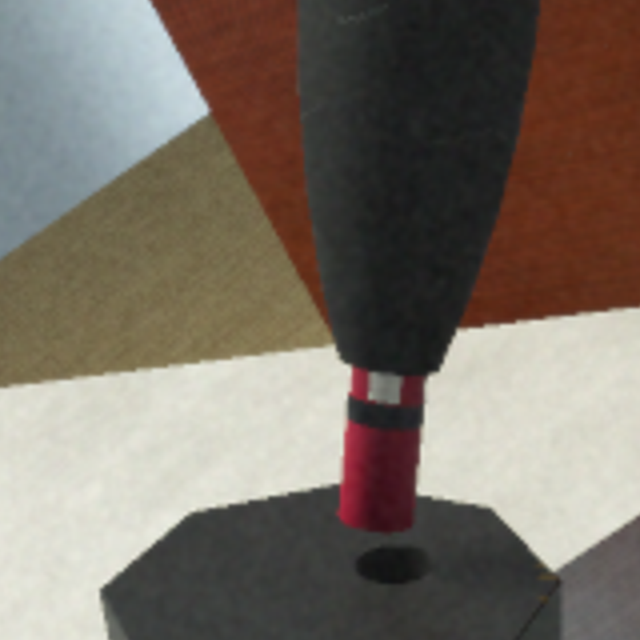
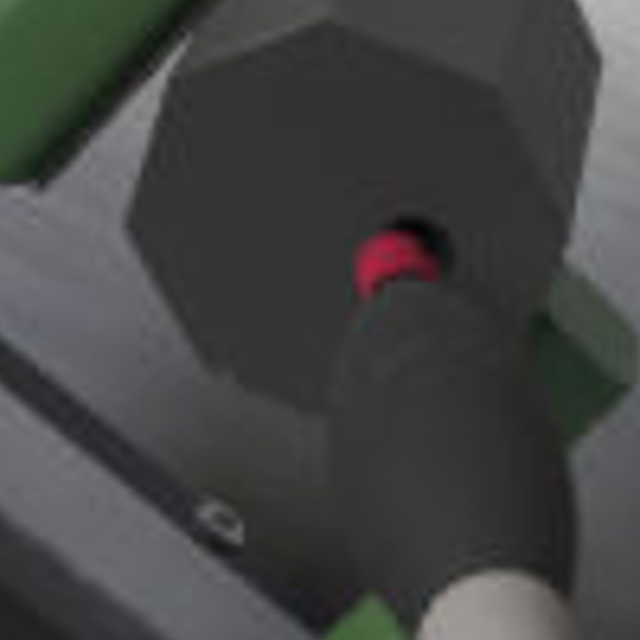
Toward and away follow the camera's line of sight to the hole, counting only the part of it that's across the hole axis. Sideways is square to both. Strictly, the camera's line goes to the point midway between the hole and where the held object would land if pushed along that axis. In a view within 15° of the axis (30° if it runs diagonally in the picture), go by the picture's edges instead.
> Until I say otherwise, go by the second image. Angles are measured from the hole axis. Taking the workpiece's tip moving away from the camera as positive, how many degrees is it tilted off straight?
6°
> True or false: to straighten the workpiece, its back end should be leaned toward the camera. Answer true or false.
false
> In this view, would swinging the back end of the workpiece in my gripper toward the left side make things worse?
No
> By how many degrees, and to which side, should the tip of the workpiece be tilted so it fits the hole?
12° to the right
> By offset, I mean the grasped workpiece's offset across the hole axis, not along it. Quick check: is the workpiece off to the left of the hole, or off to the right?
It's off to the left.
